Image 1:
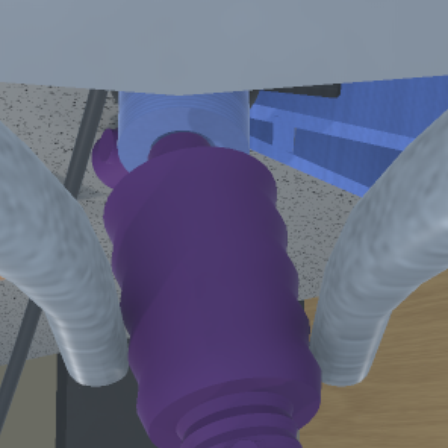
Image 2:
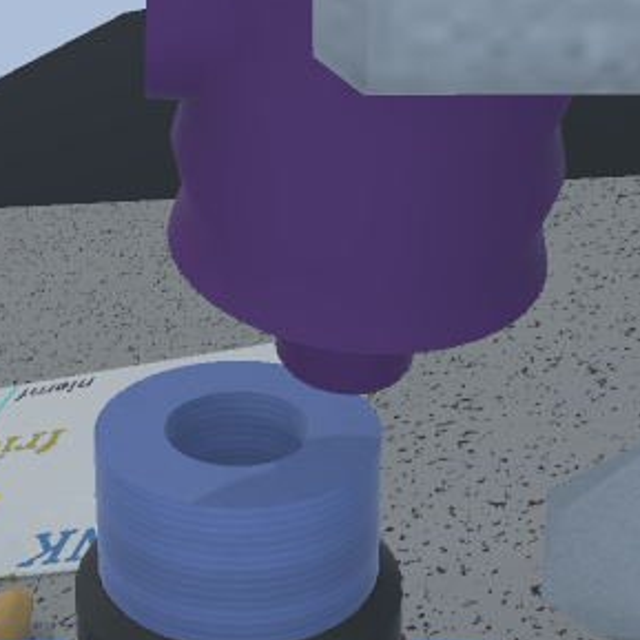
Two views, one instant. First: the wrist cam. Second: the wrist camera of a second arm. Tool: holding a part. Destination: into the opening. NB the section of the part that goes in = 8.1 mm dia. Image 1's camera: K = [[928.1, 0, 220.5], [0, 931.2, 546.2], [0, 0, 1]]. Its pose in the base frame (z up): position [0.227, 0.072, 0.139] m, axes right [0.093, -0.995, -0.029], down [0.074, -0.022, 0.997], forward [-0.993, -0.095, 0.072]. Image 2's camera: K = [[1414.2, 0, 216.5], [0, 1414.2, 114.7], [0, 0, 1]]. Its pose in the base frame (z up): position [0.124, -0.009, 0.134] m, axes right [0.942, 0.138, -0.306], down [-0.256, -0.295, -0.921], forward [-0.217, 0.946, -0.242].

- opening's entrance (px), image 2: (237, 427)
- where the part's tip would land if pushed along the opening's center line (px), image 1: (179, 120)
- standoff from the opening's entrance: 4.9 mm
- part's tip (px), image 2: (343, 352)
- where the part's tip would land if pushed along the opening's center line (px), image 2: (342, 426)
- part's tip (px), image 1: (179, 154)

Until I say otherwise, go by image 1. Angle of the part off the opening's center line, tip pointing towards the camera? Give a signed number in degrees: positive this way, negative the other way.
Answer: -4

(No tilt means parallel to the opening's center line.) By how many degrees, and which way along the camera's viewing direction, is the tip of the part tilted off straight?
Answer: 4° away from the camera
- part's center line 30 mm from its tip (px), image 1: (224, 371)

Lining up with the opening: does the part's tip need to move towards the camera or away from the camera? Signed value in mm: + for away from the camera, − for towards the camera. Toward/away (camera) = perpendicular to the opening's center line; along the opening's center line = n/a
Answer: 6.2

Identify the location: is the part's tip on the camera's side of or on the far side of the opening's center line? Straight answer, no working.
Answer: camera's side
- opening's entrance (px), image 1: (183, 152)
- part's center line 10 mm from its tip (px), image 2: (359, 208)

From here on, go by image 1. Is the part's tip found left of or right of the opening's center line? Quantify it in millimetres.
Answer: left, 0.6 mm

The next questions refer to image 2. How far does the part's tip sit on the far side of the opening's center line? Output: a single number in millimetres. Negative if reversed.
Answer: 0.3

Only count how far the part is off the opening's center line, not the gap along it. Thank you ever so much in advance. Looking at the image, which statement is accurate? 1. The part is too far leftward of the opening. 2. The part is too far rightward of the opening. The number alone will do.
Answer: 2

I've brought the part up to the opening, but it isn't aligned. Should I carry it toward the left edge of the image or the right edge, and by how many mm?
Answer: The left edge, 6.3 mm

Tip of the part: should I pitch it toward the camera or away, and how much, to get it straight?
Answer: Toward, 11°

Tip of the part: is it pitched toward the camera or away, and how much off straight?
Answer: Away, 11°
